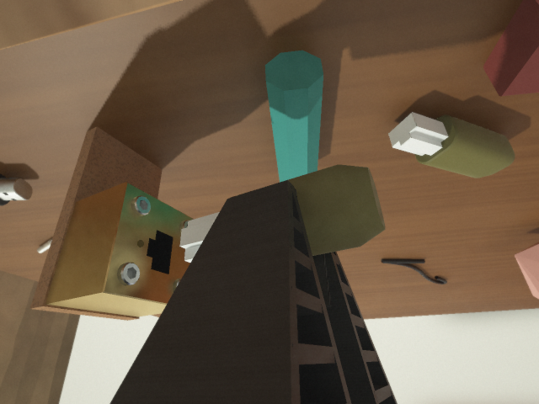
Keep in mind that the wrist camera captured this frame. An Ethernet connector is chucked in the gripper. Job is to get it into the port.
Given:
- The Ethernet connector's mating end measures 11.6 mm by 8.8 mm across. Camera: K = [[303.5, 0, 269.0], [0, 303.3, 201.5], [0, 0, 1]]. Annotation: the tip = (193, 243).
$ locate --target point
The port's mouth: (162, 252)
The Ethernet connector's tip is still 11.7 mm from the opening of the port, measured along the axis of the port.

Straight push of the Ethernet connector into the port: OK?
Yes. It's lined up and straight, so slide it straight in.
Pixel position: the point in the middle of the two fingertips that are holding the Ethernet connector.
(279, 210)
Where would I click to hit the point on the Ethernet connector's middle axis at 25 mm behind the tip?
(271, 224)
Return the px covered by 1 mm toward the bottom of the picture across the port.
3.4
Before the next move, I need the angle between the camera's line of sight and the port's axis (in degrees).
46°
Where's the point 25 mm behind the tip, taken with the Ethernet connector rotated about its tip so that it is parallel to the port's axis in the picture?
(271, 223)
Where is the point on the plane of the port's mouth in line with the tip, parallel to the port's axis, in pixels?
(162, 251)
